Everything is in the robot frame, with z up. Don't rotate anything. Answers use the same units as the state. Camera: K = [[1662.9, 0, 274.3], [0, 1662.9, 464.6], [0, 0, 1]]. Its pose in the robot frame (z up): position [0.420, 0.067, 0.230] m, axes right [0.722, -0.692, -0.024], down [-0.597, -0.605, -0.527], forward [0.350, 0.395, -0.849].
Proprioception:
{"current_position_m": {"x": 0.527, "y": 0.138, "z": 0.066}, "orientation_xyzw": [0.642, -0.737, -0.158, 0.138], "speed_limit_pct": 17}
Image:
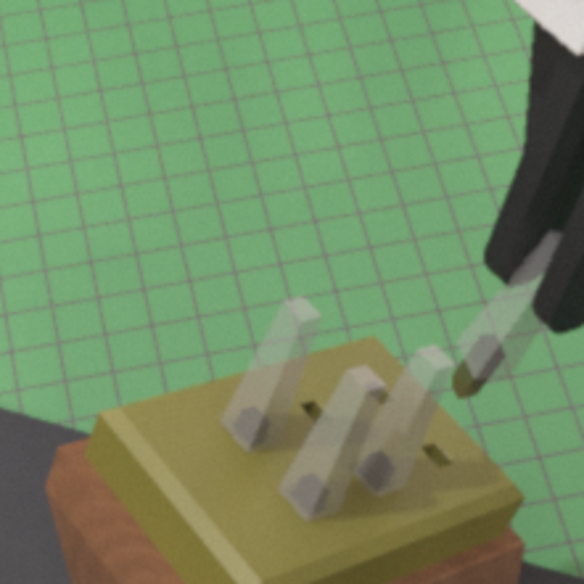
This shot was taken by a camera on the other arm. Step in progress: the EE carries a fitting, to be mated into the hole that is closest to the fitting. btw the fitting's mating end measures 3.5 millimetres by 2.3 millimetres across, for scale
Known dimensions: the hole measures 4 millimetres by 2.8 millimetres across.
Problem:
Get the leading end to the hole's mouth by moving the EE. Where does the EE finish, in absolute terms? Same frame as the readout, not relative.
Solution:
{"x": 0.525, "y": 0.138, "z": 0.053}
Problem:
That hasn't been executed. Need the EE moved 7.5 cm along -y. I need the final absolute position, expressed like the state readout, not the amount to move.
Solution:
{"x": 0.527, "y": 0.063, "z": 0.066}
